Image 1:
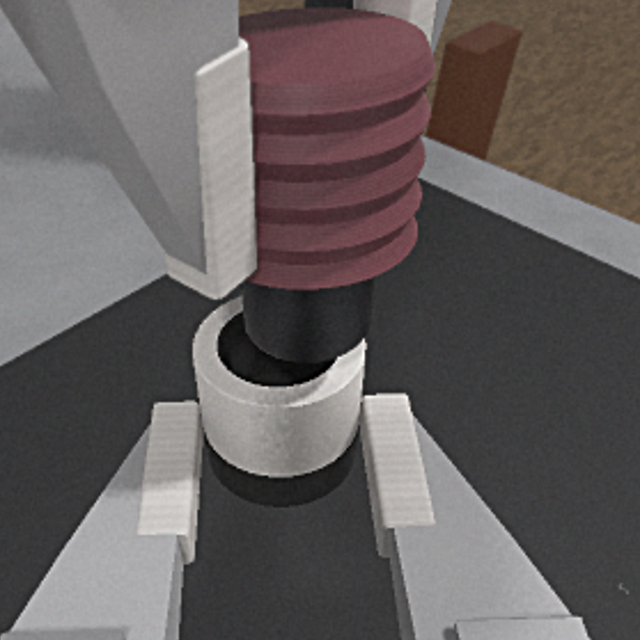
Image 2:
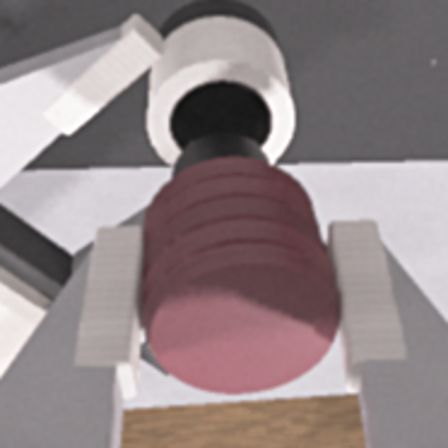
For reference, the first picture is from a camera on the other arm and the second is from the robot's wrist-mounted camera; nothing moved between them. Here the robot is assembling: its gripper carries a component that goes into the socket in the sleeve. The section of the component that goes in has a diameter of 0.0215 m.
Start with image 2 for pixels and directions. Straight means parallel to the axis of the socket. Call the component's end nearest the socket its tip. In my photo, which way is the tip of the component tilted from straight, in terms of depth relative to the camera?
Away from the camera

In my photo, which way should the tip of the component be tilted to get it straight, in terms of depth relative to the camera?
Toward the camera

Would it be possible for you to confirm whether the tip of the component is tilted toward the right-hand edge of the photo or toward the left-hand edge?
It is tilted toward the left-hand edge.

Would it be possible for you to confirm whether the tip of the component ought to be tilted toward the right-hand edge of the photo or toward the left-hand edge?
It ought to be tilted toward the right-hand edge.

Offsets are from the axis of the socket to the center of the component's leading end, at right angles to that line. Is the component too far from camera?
Yes

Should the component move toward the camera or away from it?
toward
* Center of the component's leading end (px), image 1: (307, 323)
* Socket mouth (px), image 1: (278, 342)
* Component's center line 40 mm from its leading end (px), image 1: (305, 86)
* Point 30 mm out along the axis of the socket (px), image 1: (274, 199)
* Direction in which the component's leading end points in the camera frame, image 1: [0.05, 0.75, 0.66]
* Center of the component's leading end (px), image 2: (221, 173)
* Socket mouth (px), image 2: (221, 124)
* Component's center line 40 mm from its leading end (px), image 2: (241, 308)
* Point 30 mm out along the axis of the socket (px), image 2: (227, 216)
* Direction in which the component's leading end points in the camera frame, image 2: [-0.08, -0.57, 0.82]
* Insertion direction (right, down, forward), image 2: [-0.04, -0.61, 0.79]
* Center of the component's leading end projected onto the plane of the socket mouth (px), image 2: (219, 149)
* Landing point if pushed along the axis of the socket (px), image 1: (306, 359)
